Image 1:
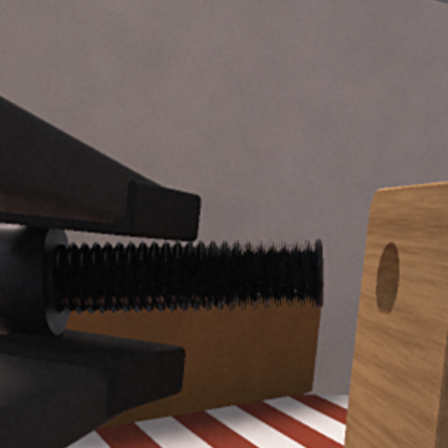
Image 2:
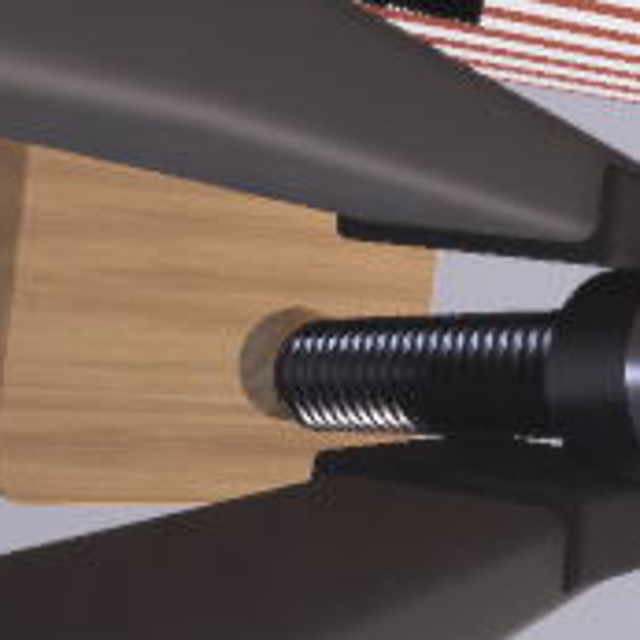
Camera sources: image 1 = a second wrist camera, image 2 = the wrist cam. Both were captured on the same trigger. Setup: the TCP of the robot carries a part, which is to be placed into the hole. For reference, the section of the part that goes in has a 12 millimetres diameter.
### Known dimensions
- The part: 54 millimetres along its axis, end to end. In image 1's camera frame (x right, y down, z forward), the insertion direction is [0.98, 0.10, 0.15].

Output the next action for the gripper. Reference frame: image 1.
Tilt the part's tail end 6.8° up in the image and 10.5° closer to the camera, pivoting on its tip. Shift the part 3 mm farther from the camera. Then push it straight in.
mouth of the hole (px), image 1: [387, 279]
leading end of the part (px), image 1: [322, 273]
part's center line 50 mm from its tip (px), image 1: [18, 279]
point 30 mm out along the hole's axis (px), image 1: [210, 261]
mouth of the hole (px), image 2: [294, 363]
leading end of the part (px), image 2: [320, 375]
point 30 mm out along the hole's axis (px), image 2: [428, 398]
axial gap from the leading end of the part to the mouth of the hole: 12 mm
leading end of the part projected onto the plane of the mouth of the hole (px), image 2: [272, 362]
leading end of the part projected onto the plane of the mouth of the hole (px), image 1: [391, 280]
